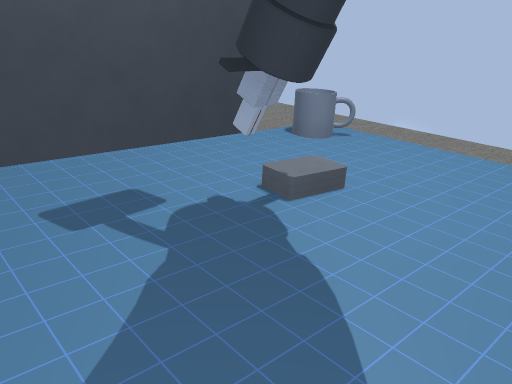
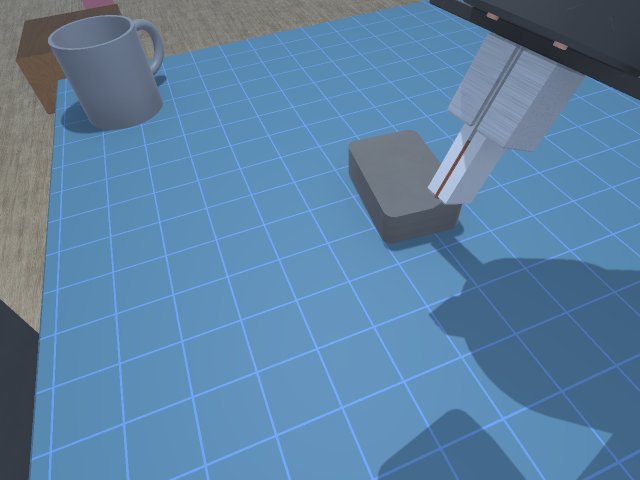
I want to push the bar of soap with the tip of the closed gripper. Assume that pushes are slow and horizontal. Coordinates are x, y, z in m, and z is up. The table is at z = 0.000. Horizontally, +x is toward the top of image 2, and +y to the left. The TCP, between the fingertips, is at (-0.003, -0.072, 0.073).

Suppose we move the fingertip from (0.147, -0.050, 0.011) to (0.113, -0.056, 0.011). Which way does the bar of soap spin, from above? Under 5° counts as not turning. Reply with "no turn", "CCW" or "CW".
no turn
